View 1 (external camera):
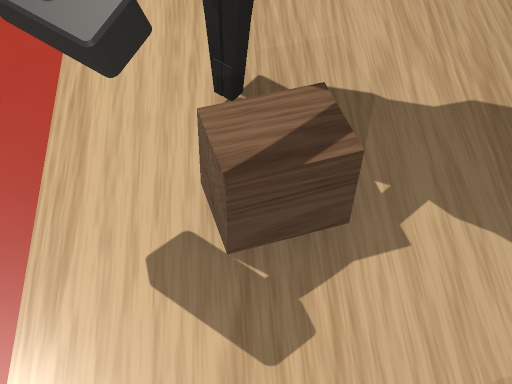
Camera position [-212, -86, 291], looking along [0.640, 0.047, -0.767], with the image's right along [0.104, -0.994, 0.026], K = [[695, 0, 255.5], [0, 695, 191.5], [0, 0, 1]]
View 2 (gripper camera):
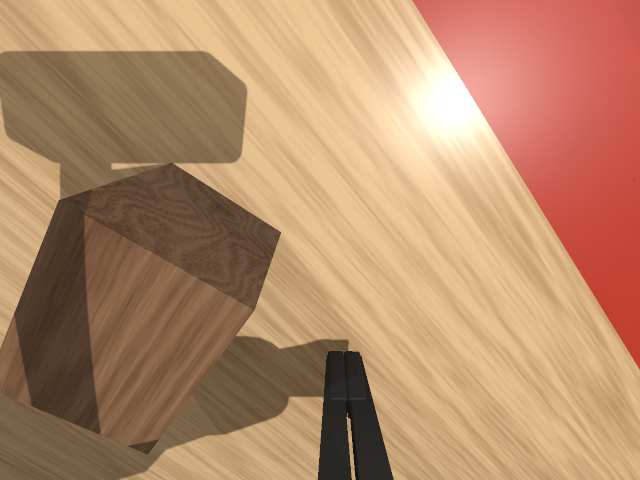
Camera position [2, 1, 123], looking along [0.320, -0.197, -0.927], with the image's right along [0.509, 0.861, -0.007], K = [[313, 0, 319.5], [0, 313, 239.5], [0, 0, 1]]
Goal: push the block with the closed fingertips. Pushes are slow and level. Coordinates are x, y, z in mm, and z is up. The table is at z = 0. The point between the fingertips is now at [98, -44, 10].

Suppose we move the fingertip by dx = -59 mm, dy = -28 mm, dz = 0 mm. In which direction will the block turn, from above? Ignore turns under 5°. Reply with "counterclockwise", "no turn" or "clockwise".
no turn
